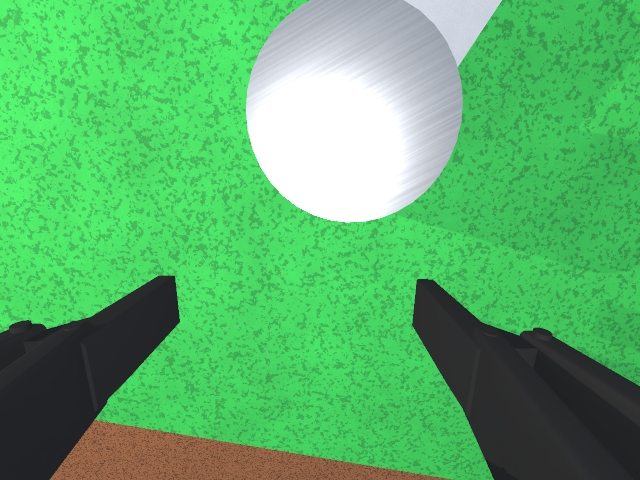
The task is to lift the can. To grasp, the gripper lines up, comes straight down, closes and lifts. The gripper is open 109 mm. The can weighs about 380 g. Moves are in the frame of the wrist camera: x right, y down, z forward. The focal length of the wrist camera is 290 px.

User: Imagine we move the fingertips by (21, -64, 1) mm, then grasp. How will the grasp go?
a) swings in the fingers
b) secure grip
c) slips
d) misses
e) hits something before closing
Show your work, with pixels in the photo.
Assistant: Open fingertips: (224, 161) and (459, 165)
Their height above the table: 77 mm
Way in: clear.
The fingers overlap it by 33 mm from their tips.
Width at the pads: 72 mm
Once gripped, the pads press on it about 5° from head-on.
Weight: about 380 g
Center of mass: (342, 134), 16 mm horizontally from the middle of where it's gripped
The pads can hold that.
Answer: b
